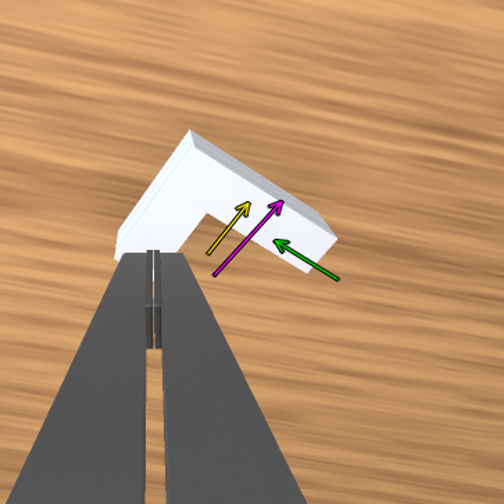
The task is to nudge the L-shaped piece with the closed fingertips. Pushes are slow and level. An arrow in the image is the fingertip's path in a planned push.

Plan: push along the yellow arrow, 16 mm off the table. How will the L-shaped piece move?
It slides, and turns counterclockwise by about 20° (seen from above).
